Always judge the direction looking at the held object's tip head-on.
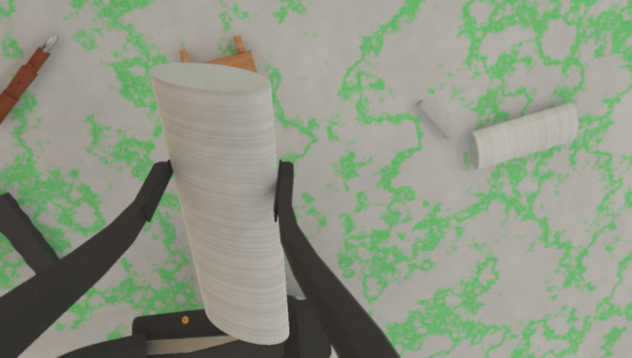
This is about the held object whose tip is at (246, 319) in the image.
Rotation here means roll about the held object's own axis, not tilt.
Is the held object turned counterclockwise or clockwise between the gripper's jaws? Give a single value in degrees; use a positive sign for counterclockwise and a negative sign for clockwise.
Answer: +26
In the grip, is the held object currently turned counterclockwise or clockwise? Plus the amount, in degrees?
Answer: Counterclockwise, 26 deg
